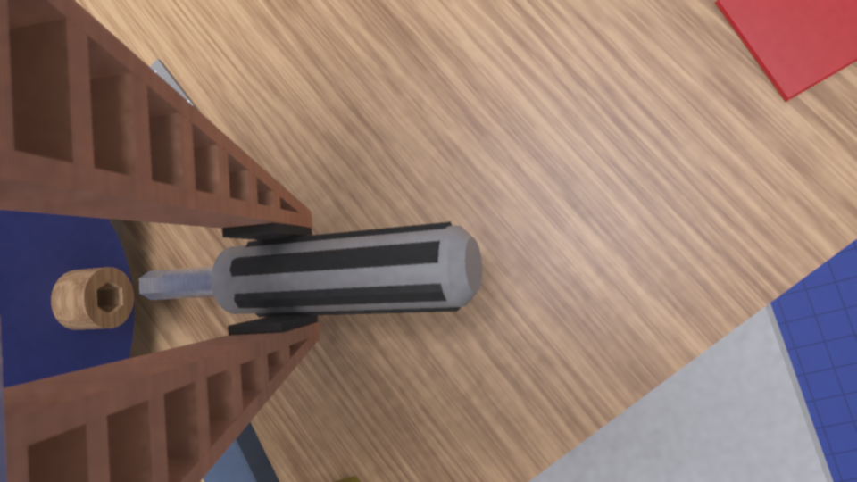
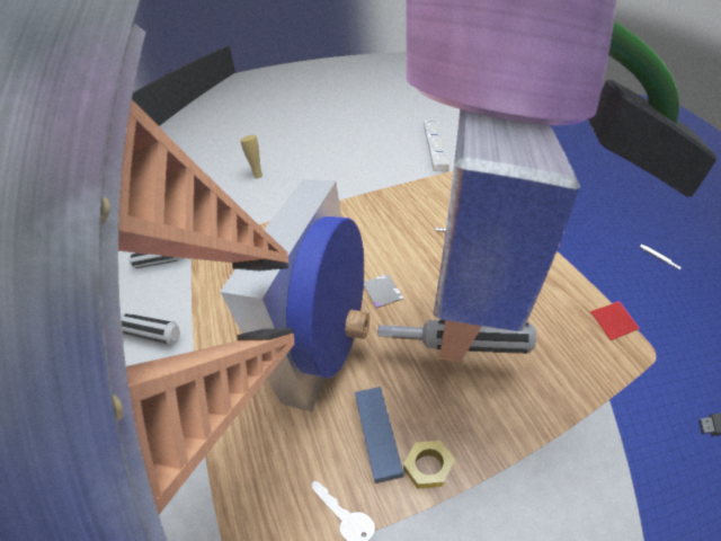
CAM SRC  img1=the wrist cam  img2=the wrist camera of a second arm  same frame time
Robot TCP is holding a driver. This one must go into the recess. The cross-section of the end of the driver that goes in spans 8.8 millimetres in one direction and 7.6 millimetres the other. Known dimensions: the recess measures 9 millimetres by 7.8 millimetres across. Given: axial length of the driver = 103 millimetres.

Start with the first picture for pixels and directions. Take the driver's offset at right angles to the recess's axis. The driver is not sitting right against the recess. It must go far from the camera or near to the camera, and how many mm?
Near to the camera, by 6.9 mm.

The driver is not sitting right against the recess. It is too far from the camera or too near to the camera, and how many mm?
Too far from the camera, by 6.9 mm.

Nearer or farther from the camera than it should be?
farther

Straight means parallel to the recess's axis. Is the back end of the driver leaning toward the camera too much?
Yes

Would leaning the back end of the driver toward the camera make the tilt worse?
Yes

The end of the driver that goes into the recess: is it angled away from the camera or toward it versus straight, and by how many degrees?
Away from the camera, 8°

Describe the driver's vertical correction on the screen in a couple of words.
Move it down
